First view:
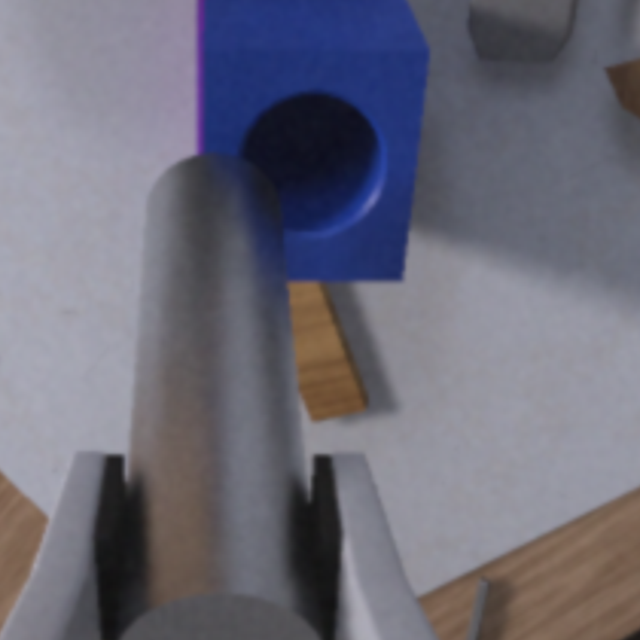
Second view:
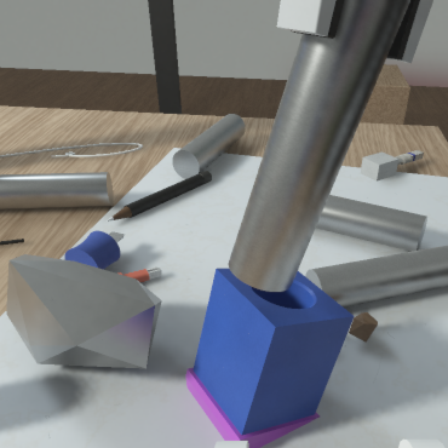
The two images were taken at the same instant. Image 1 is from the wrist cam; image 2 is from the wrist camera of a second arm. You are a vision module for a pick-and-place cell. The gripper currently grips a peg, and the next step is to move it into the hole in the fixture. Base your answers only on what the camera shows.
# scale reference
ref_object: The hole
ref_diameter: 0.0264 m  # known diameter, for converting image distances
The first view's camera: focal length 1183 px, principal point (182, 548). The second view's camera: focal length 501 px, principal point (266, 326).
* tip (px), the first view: (212, 217)
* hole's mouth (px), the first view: (311, 167)
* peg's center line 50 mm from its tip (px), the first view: (215, 381)
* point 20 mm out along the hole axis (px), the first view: (317, 210)
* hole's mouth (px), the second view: (283, 290)
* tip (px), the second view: (260, 272)
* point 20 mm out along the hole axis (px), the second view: (297, 246)
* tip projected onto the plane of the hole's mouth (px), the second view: (253, 300)
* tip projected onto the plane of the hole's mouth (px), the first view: (213, 192)
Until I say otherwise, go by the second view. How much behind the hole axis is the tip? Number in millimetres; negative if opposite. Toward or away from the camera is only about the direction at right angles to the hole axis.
-15.7
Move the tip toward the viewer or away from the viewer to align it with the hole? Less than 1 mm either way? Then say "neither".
away
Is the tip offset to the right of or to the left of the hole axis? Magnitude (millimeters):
left, 10.5 mm
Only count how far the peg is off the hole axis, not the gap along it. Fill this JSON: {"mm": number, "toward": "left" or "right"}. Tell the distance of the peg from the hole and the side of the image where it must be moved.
{"mm": 10.5, "toward": "right"}
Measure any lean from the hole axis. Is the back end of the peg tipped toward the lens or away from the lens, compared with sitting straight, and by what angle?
Toward the lens, 4°
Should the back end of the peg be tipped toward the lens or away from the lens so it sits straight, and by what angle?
Away from the lens, 4°
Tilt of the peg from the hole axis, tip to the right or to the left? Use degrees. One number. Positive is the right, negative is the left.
-4
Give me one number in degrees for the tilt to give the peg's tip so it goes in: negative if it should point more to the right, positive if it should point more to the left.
-4°
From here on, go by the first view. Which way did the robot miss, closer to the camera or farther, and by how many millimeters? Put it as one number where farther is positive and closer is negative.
+2.9 mm
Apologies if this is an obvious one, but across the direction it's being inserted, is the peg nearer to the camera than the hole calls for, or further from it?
further
